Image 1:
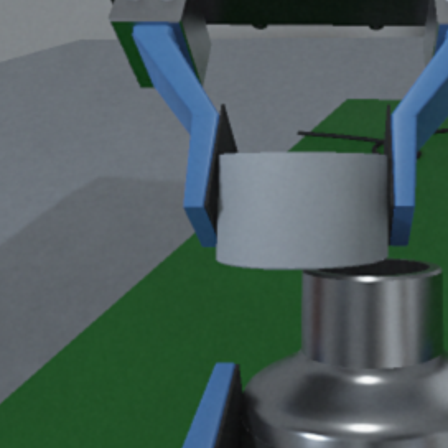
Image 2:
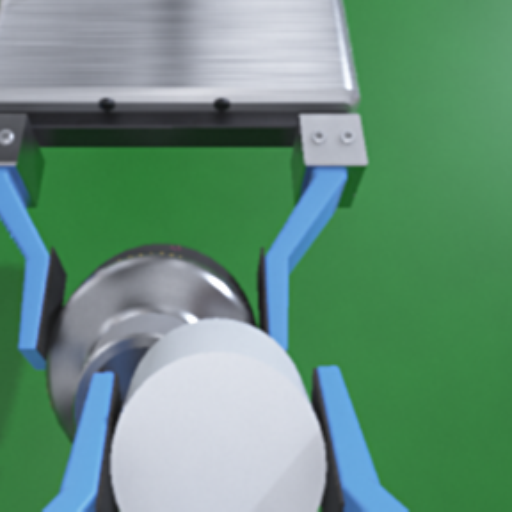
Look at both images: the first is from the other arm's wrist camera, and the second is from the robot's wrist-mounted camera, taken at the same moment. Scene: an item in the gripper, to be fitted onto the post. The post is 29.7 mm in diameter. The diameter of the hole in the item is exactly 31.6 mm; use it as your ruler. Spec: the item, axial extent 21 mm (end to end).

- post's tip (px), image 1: (372, 266)
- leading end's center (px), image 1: (303, 257)
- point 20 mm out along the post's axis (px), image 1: (372, 171)
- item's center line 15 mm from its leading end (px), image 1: (304, 185)
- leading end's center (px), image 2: (216, 410)
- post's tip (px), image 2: (144, 408)
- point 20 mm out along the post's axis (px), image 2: (133, 456)
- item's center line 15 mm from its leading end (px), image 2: (217, 445)
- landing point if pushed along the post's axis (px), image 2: (216, 406)
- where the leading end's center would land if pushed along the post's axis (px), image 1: (303, 266)
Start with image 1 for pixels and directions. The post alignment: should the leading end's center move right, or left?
right
